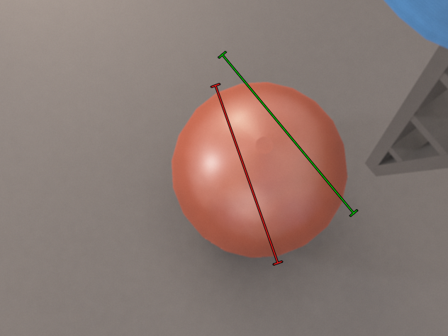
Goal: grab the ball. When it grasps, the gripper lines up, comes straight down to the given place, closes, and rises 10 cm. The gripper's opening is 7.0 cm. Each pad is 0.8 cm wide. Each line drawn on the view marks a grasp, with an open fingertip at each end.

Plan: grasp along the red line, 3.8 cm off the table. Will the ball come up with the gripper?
Yes
